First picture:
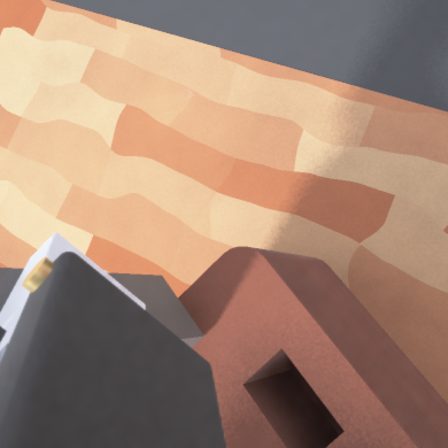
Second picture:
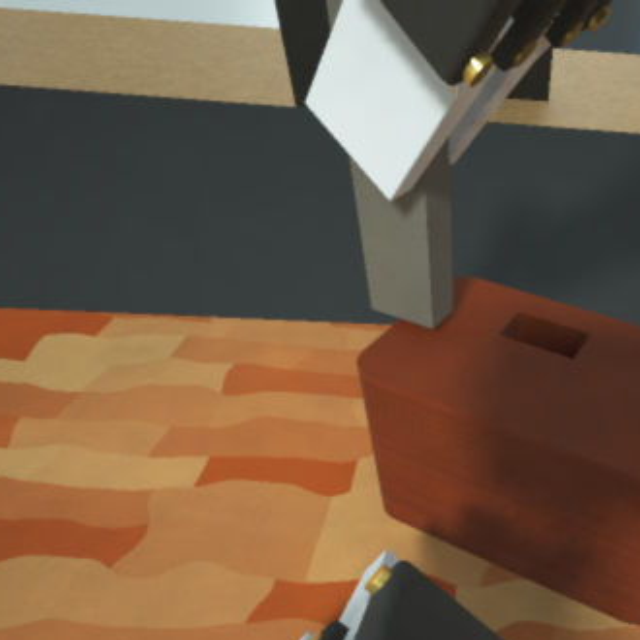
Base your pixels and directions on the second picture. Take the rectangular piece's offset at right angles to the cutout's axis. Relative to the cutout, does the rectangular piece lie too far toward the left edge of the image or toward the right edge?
It lies too far toward the left edge.
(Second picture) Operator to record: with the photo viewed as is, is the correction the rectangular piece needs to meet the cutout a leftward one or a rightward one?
Rightward
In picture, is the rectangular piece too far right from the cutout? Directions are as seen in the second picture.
No
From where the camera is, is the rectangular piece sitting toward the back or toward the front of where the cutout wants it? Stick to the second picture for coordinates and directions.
back
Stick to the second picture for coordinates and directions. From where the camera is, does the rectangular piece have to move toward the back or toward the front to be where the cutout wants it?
front
